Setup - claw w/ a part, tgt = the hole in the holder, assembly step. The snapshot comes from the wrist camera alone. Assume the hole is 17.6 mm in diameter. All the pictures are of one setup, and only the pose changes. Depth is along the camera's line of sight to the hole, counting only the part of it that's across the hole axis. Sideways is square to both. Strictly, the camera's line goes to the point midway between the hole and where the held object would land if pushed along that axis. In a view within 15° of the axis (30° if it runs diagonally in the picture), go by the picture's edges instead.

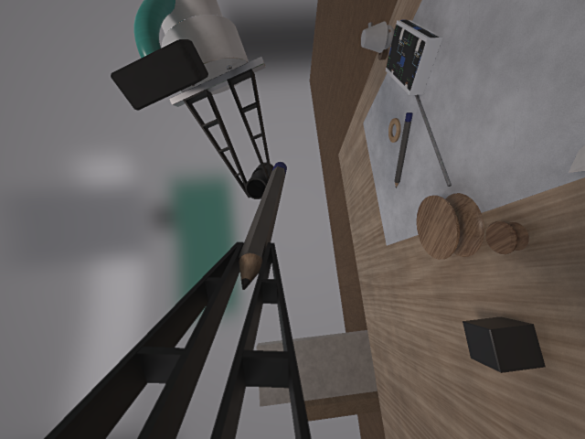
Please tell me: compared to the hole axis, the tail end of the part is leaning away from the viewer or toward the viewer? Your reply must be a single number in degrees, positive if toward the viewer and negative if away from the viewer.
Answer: -3.6
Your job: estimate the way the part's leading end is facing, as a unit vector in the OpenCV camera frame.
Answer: [0.03, -0.47, 0.88]

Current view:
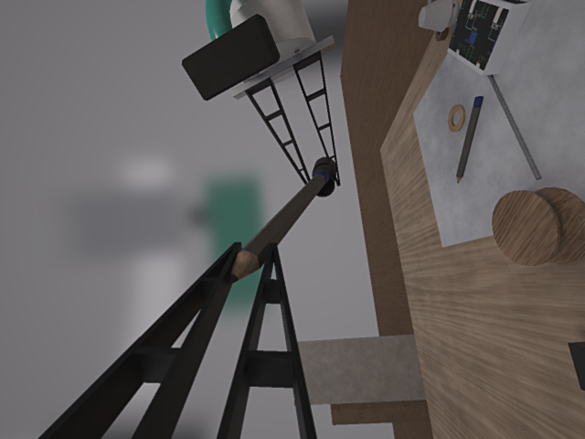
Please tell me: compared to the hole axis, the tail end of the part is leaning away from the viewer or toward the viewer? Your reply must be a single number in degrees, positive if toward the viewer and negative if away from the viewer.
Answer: -2.0
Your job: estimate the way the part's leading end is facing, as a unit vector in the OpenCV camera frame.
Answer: [0.32, -0.40, 0.86]

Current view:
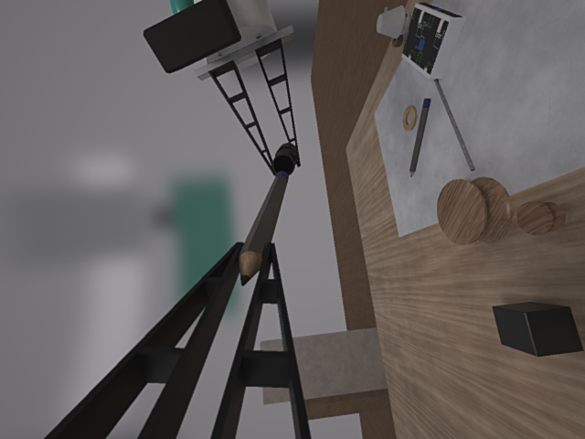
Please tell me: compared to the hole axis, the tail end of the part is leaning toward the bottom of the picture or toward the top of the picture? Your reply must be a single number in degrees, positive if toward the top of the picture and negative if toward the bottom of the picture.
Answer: -0.2
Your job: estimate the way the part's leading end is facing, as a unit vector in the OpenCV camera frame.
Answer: [0.04, -0.40, 0.91]

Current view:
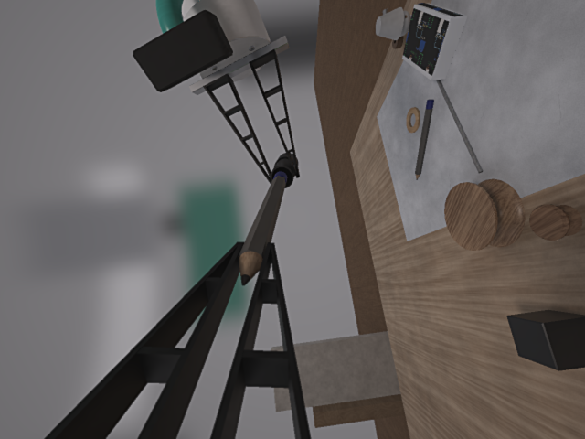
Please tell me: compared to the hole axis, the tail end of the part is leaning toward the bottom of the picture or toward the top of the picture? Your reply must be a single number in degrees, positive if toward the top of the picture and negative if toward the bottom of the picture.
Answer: -0.6
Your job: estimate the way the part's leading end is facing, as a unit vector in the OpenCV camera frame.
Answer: [0.03, -0.40, 0.92]

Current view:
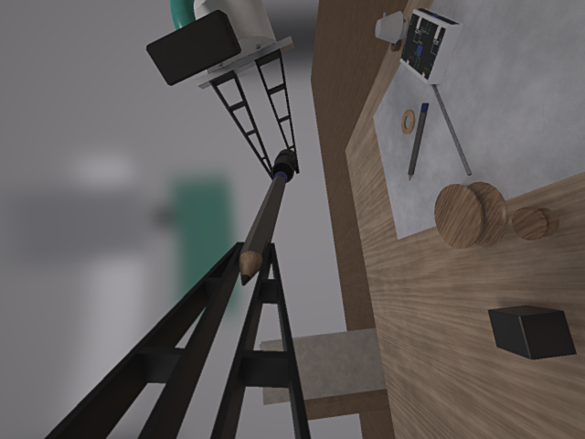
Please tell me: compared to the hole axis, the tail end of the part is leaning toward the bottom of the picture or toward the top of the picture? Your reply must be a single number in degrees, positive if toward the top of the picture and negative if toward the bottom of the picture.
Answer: 0.0
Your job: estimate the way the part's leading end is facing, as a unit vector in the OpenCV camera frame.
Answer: [0.03, -0.40, 0.92]

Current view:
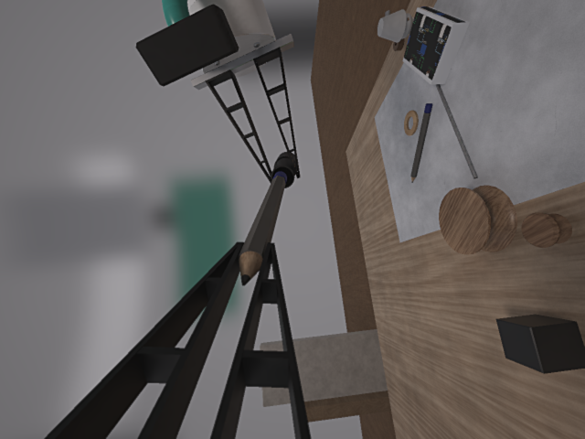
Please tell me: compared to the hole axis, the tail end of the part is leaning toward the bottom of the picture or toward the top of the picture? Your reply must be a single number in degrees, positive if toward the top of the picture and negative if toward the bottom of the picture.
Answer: 0.0
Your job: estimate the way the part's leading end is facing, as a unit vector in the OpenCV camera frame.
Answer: [0.03, -0.40, 0.92]
